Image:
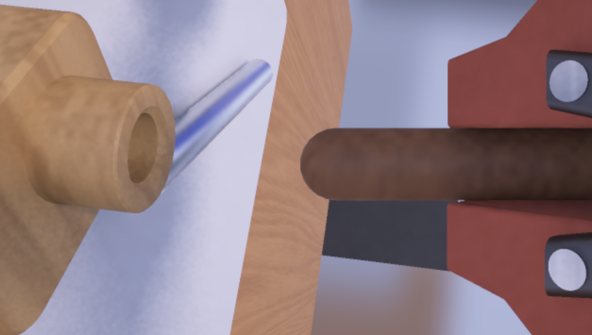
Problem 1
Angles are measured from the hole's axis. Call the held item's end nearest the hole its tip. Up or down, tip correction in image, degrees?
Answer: Up 7°
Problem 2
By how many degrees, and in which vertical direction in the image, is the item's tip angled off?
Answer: 7° down
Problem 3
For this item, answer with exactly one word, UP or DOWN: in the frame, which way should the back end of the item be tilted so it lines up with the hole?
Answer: DOWN
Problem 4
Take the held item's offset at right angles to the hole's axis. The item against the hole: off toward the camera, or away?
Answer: toward the camera
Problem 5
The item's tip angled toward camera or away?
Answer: toward
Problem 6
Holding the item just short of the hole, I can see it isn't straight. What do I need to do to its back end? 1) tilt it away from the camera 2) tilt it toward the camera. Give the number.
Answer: 2
